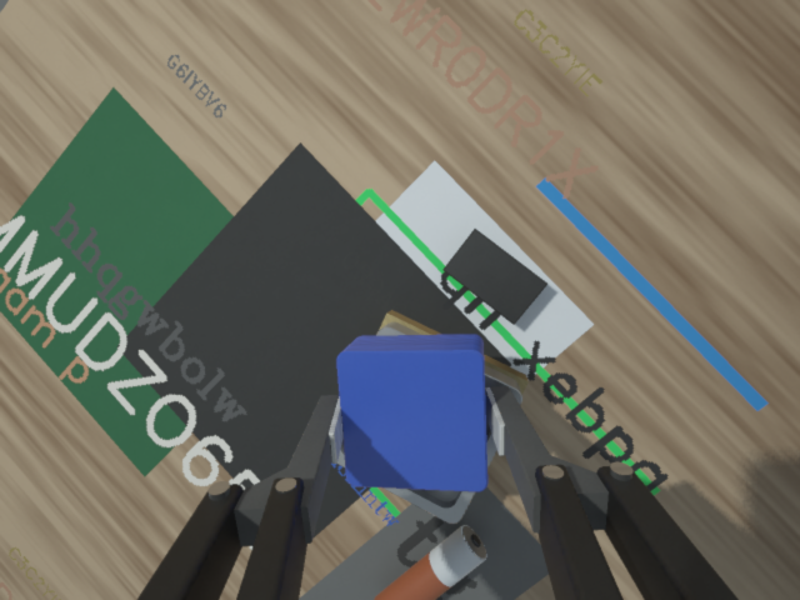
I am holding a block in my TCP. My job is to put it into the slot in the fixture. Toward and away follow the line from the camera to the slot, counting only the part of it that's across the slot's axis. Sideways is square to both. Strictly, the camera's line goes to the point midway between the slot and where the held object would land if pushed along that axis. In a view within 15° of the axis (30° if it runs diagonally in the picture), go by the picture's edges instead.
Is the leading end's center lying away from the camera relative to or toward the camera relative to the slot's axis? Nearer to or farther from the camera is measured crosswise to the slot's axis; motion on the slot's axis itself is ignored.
Toward
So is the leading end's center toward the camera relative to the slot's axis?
Yes
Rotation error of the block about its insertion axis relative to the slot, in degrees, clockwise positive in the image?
-27.2
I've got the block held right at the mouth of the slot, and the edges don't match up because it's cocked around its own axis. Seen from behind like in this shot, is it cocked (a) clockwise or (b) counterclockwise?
b
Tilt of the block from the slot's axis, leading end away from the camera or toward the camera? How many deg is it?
Toward, 3.8°
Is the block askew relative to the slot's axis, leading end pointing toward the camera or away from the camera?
Toward
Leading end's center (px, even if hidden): (420, 397)
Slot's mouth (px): (419, 426)
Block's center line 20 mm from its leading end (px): (411, 422)
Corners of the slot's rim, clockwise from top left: (387, 339), (509, 399), (451, 512), (336, 451)
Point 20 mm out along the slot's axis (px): (410, 450)
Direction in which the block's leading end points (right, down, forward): [0.16, -0.16, 0.97]
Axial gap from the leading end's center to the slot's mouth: 3 mm
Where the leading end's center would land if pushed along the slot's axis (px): (421, 394)
